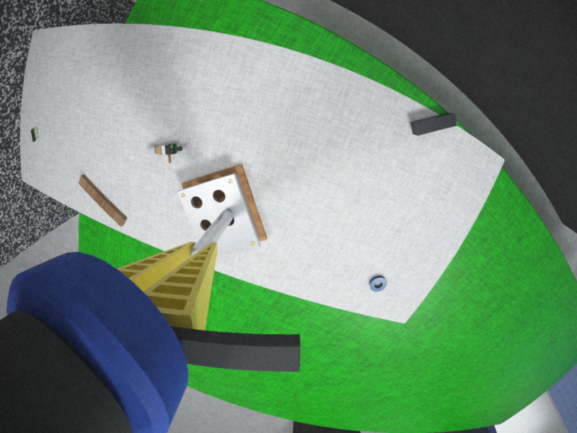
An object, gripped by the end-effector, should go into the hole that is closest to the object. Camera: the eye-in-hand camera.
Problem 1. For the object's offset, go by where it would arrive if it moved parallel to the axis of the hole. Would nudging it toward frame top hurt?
Yes

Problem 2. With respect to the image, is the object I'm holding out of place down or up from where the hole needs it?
up

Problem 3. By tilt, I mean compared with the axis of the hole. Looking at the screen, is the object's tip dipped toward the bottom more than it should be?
Yes
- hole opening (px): (228, 219)
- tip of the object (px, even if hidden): (226, 215)
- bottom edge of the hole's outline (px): (228, 226)
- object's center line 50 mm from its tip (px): (208, 240)
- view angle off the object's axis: 28 degrees
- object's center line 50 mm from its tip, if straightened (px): (208, 242)
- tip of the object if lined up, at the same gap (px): (227, 220)
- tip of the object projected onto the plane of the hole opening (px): (227, 214)
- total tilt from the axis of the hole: 2 degrees
